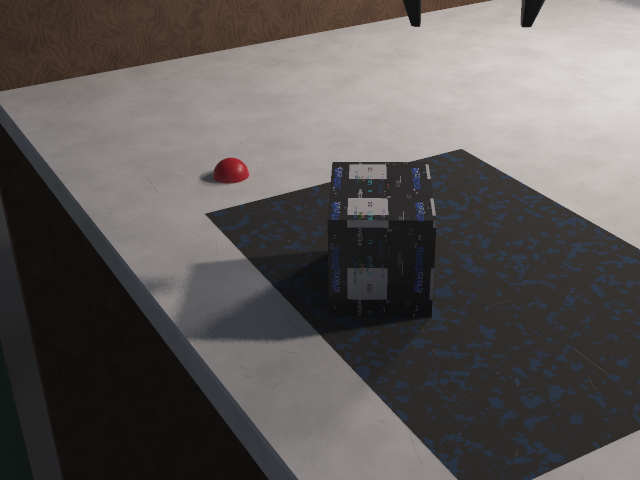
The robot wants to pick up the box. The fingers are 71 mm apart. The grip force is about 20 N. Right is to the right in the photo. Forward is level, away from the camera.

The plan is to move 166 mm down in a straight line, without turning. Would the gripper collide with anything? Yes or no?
Yes
